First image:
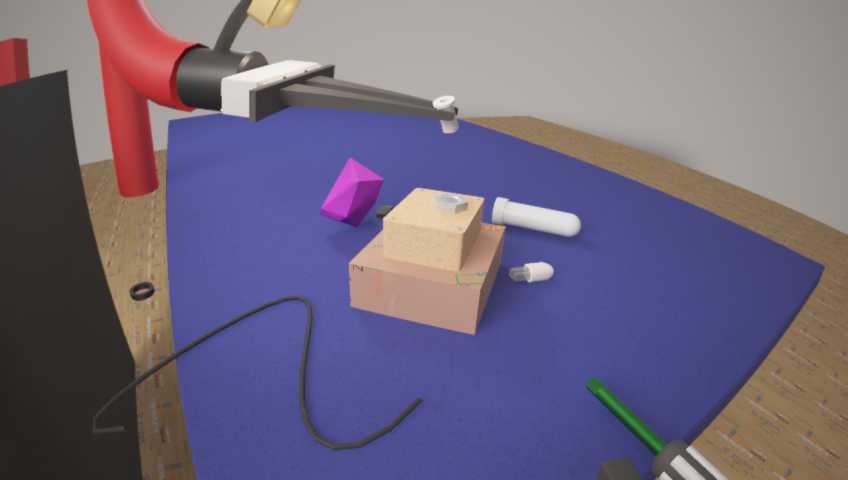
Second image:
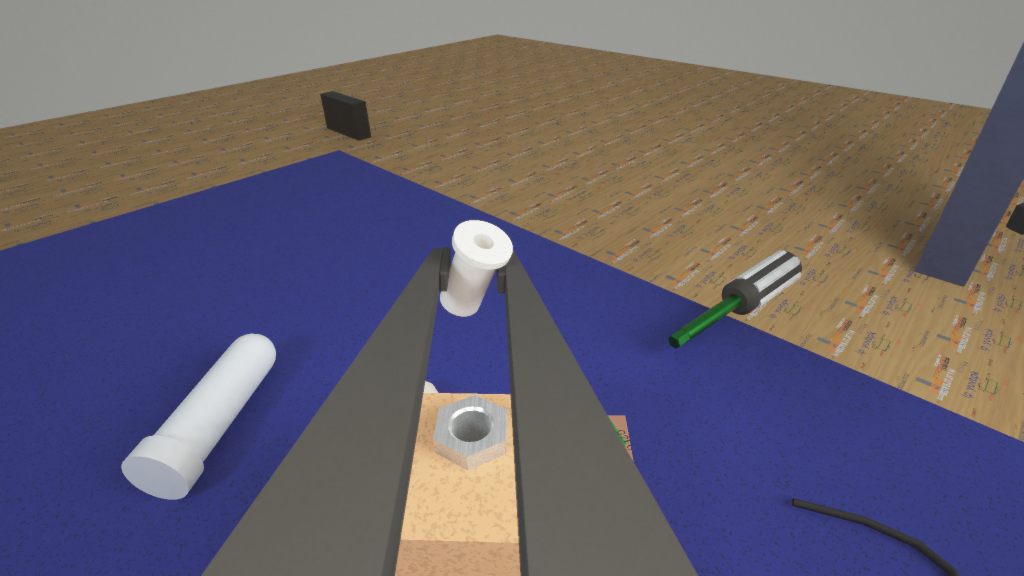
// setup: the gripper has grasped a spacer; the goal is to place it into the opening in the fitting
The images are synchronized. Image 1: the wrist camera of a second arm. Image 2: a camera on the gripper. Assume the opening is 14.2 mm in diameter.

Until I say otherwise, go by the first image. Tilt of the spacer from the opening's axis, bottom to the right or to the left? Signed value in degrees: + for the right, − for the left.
15.6
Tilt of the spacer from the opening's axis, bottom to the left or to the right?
Right
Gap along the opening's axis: 54.9 mm
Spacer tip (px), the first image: (450, 129)
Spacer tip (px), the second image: (459, 300)
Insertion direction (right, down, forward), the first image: [-0.04, 0.90, 0.43]
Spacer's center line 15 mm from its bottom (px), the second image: (474, 264)
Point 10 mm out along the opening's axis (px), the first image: (451, 186)
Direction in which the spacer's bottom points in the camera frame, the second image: [-0.32, 0.65, 0.69]
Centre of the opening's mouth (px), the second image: (471, 423)
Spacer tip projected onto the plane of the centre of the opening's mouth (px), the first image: (446, 198)
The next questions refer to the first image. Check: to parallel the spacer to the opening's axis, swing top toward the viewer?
No
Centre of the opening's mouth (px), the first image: (450, 199)
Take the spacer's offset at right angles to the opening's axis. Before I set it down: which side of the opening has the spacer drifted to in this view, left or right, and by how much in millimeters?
Left, 3.2 millimeters
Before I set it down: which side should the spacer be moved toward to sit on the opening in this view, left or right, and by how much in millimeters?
Right, 3.2 millimeters
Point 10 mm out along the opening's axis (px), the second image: (469, 403)
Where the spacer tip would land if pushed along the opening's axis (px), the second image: (470, 431)
